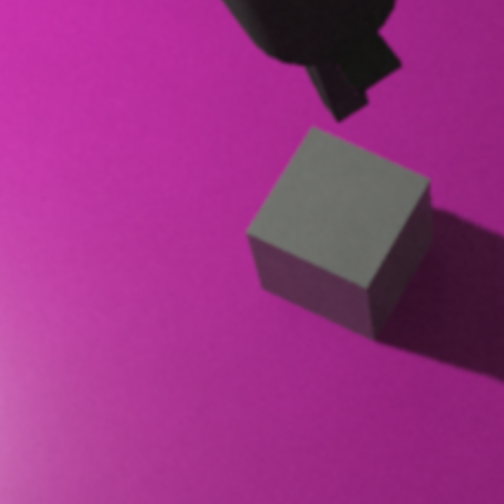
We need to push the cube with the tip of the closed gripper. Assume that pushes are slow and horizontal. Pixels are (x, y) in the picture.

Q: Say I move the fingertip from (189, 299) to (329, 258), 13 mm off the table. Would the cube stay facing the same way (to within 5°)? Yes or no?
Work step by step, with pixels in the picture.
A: In the picture, it goes mostly right.
The center of mass is at (343, 235). Projected to the push's height, it's at (346, 252).
The push's line passes through the center of mass.
Pushing right, through the center of mass, slides it with almost no turn.
Answer: Yes
